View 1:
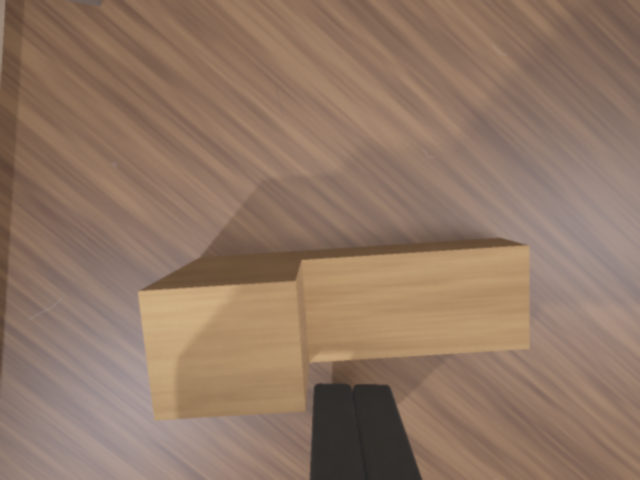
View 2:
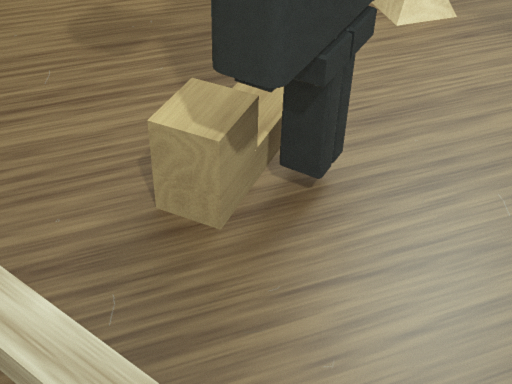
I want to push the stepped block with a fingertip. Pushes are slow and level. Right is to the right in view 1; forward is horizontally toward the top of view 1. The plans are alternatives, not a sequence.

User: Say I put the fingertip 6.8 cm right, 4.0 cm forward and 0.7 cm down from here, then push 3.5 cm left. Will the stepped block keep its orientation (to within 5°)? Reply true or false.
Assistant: true

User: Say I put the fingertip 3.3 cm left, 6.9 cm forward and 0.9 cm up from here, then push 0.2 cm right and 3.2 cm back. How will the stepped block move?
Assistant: It slides, and turns counterclockwise by about 20° (seen from above).

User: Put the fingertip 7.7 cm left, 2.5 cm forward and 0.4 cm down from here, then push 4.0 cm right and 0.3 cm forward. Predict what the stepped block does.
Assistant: It slides along with almost no turn.

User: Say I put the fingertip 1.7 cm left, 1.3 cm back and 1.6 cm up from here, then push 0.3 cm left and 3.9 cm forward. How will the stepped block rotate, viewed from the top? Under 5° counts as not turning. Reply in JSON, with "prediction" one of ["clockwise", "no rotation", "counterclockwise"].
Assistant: {"prediction": "clockwise"}

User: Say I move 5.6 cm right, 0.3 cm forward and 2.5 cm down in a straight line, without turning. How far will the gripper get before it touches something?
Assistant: About 2.8 cm

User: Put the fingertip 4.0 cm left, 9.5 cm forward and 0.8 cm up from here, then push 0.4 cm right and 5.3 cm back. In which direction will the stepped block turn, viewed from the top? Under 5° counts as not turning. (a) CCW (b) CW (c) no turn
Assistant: a

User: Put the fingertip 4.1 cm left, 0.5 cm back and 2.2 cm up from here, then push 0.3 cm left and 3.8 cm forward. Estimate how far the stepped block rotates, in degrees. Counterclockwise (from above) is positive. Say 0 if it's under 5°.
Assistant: -26

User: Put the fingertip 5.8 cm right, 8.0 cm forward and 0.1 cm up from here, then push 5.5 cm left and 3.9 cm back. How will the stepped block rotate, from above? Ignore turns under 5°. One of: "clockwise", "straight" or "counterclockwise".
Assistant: clockwise

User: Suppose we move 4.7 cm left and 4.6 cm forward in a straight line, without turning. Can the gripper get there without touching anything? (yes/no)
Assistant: no

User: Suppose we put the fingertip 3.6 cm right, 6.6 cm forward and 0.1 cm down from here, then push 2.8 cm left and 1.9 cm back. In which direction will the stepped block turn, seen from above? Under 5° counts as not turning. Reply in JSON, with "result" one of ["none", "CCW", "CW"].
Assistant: {"result": "CW"}
